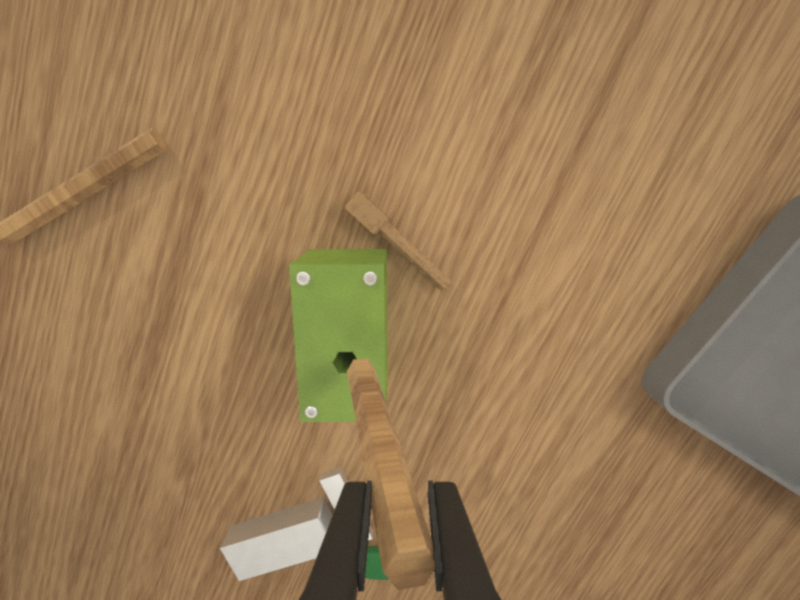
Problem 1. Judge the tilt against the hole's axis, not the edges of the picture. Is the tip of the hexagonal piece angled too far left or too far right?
Too far left

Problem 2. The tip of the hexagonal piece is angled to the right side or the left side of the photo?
It is angled to the left side.

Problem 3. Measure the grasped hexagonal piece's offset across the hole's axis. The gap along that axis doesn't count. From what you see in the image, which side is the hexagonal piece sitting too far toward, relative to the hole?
The right

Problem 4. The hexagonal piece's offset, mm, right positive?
6.5 mm

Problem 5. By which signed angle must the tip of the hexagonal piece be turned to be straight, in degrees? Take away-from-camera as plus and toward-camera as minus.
-3°

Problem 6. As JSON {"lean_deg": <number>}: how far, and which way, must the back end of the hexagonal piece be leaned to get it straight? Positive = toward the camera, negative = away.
{"lean_deg": -3}

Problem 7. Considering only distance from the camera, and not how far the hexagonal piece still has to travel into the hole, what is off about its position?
It is too close to the camera
